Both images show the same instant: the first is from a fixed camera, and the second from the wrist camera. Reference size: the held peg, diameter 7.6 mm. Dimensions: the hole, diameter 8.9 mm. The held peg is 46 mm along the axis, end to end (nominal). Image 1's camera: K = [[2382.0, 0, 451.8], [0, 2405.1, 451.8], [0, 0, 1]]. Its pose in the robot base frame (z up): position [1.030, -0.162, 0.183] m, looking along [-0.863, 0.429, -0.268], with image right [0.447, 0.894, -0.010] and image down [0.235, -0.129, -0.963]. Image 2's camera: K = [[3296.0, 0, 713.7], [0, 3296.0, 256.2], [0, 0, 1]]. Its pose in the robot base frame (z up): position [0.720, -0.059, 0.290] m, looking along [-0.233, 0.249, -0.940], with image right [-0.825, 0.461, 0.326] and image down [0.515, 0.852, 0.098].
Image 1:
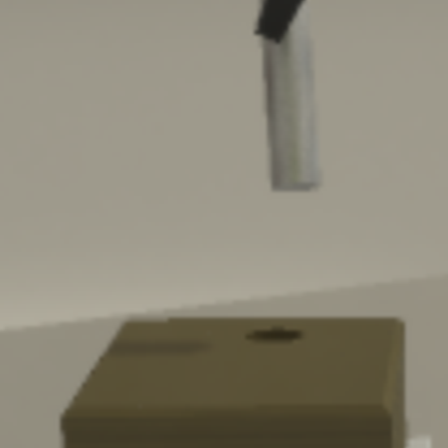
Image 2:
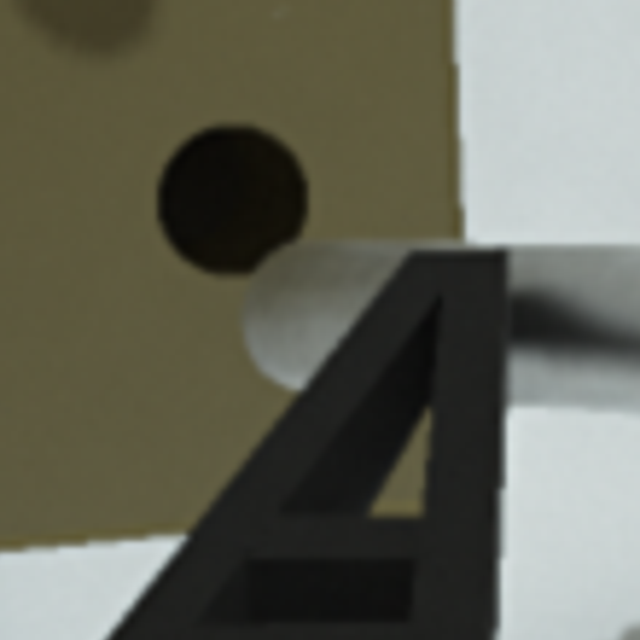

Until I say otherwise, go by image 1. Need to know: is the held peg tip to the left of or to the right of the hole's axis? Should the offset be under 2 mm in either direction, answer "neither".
right

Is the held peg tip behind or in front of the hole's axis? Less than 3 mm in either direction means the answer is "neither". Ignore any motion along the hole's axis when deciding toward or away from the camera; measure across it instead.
neither

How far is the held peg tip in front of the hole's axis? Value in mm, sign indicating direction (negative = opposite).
1.1

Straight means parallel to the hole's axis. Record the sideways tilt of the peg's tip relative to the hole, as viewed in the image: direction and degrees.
Right, 2.1°

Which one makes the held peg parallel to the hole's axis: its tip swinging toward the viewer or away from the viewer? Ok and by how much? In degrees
18.8° away
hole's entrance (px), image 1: [274, 335]
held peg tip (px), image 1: [296, 187]
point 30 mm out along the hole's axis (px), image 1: [268, 140]
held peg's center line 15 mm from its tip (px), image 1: [289, 89]
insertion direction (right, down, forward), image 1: [0.01, 0.96, 0.27]
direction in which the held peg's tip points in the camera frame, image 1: [0.07, 1.00, -0.05]
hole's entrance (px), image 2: [233, 200]
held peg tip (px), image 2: [307, 315]
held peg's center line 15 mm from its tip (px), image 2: [467, 322]
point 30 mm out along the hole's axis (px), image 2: [348, 250]
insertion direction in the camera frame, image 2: [-0.33, -0.10, 0.94]
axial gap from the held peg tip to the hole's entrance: 22.9 mm
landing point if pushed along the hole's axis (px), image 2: [224, 270]
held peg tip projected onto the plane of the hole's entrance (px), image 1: [300, 336]

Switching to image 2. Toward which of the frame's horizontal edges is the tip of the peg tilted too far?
Toward the bottom edge

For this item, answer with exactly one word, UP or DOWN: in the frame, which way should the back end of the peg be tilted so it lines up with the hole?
DOWN
